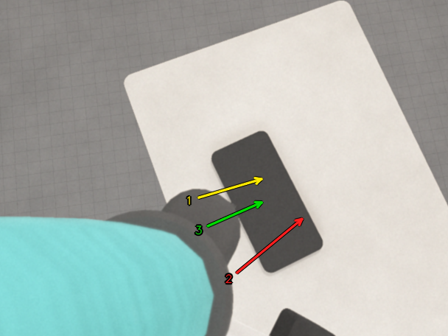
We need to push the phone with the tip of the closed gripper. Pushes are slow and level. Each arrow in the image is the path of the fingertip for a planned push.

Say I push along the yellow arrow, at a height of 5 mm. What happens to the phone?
It slides, and turns clockwise by about 30° (seen from above).

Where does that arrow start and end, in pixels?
From (198, 197) to (261, 179)
